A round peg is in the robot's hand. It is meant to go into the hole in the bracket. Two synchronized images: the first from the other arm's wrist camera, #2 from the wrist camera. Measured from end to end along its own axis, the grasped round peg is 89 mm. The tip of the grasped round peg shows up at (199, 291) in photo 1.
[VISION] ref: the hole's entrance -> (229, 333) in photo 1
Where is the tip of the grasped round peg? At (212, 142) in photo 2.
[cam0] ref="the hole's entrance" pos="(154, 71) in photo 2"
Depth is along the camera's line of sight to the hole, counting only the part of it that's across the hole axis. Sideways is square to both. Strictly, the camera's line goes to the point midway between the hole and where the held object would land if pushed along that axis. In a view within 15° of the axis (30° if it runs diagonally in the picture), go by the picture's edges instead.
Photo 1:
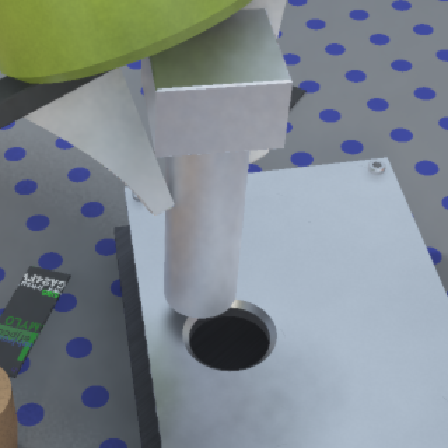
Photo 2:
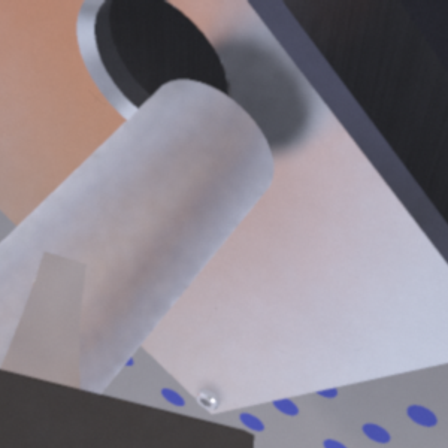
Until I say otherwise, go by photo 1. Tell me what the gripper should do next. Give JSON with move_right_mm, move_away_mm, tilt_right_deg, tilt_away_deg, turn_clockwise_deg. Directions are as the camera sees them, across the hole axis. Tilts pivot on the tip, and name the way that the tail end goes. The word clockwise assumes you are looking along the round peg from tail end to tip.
{"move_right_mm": 9.2, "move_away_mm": -11.8, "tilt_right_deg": -3, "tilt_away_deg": -1, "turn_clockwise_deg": 0}
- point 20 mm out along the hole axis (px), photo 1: (230, 290)
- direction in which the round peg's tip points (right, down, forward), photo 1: [0.01, 0.68, 0.73]
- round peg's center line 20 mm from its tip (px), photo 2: (140, 221)
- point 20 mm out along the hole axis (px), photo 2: (81, 140)
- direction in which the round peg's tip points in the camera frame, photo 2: [0.42, -0.72, 0.55]
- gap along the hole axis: 6.7 mm
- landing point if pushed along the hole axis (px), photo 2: (232, 119)
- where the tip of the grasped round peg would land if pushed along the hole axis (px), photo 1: (200, 305)
